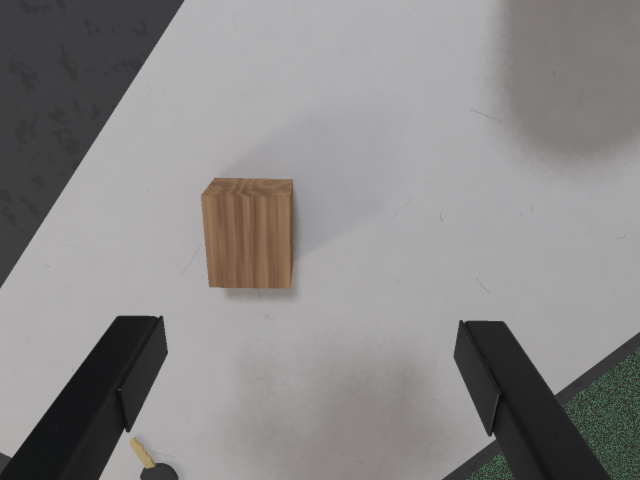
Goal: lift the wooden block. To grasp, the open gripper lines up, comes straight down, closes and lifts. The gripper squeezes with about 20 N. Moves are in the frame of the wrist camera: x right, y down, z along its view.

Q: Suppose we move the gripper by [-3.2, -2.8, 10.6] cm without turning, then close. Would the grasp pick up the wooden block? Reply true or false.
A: true

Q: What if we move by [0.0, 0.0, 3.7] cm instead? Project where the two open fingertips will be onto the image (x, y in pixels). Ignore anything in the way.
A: [205, 310] and [421, 313]

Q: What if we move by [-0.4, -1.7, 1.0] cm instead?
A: [161, 261] and [428, 266]

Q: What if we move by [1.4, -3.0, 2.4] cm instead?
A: [241, 217] and [478, 221]

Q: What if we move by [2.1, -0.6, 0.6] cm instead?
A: [255, 307] and [530, 311]
